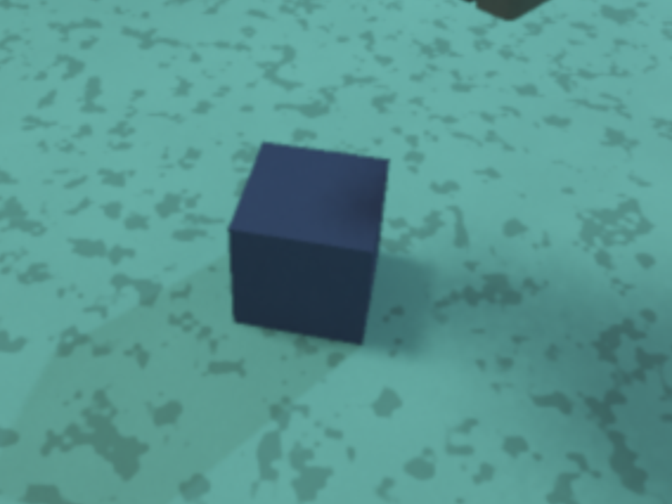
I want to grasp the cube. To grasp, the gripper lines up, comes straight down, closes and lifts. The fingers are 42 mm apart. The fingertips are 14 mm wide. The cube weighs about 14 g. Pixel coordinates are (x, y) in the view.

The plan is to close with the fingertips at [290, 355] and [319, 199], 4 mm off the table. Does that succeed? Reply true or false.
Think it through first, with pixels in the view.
Way in: clear.
The fingers overlap it by 22 mm from their tips.
Width at the pads: 25 mm
Once gripped, the pads press on it head-on.
Weight: about 14 g
Center of mass: [311, 241], 1 mm horizontally from the middle of where it's gripped
The pads can hold that.
Answer: true
